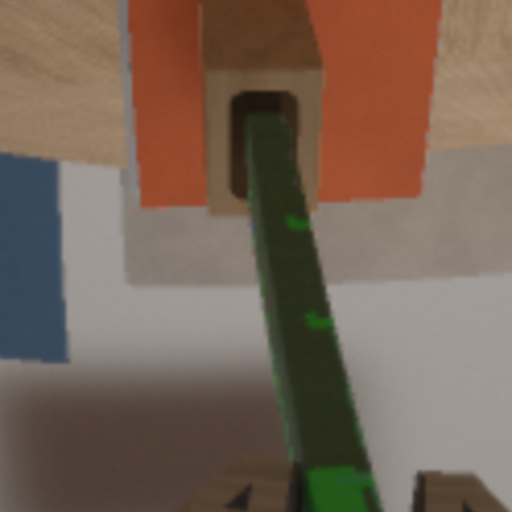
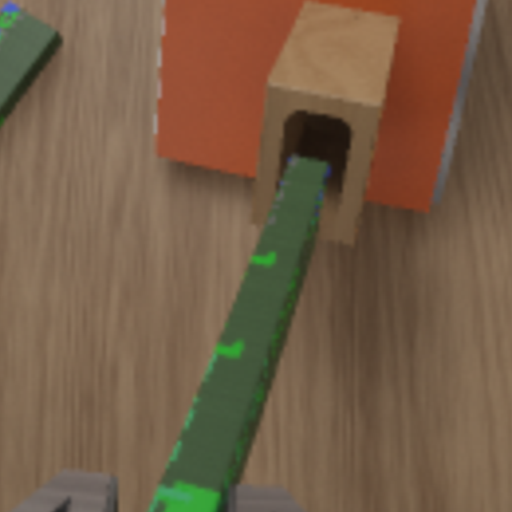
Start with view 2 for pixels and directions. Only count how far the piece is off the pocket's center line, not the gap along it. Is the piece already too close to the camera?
No
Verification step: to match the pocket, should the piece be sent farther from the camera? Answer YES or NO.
NO
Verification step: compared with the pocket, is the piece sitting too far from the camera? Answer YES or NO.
YES
